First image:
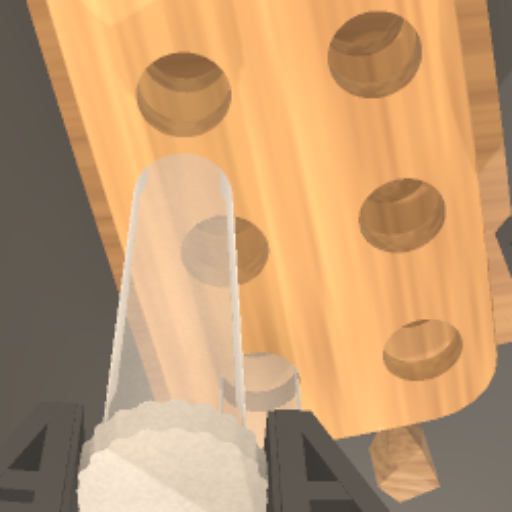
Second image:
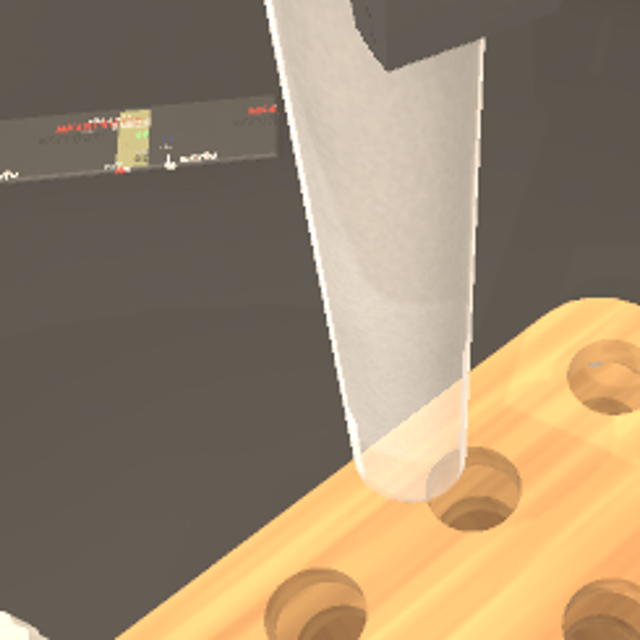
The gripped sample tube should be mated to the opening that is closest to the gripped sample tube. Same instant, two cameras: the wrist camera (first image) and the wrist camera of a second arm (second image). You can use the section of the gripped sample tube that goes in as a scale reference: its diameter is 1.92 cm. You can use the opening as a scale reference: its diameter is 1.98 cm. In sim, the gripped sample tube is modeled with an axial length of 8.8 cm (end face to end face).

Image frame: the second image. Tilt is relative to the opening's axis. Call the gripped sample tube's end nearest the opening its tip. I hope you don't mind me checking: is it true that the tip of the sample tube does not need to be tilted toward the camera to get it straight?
Yes
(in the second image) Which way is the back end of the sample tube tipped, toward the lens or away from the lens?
Away from the lens
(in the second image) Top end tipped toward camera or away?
away
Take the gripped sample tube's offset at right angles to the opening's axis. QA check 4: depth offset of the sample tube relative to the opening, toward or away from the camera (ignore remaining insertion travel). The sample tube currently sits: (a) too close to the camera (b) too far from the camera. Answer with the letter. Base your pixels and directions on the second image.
a
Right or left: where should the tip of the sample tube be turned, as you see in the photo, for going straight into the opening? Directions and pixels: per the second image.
right
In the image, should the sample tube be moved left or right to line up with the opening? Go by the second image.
Right
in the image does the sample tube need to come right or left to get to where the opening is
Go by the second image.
right
